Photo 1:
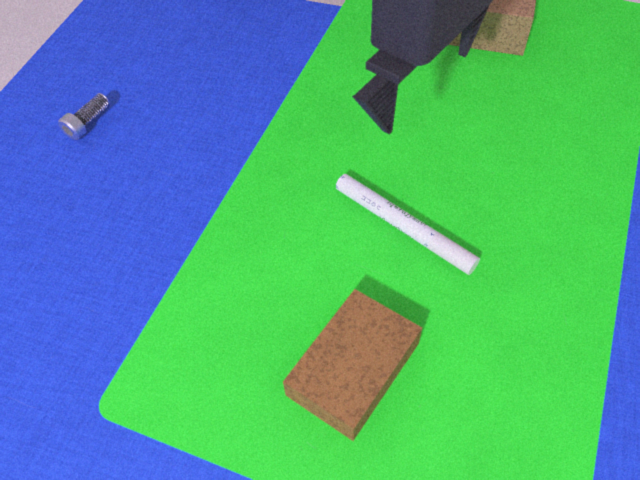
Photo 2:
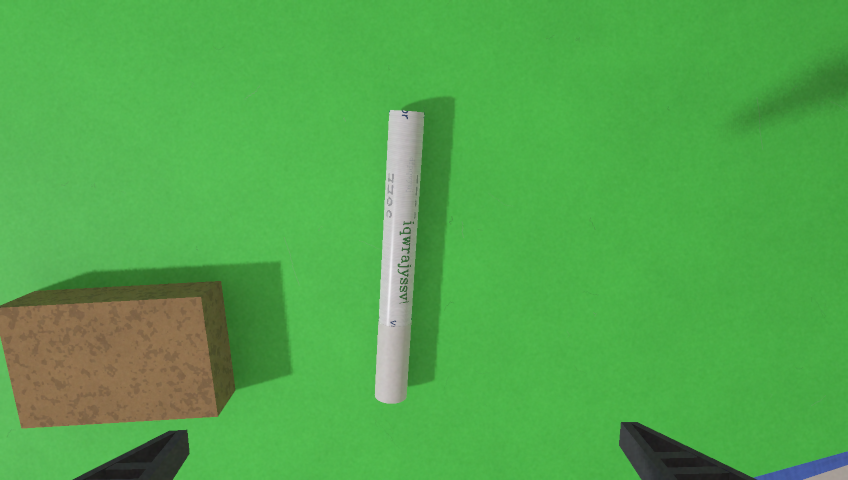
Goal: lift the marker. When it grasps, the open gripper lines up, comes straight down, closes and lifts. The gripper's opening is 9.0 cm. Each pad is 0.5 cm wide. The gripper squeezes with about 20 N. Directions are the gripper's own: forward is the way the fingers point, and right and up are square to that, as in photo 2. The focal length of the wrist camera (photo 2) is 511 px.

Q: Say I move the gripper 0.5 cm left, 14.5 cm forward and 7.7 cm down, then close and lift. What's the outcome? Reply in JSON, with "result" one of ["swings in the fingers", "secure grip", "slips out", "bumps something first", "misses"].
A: {"result": "misses"}
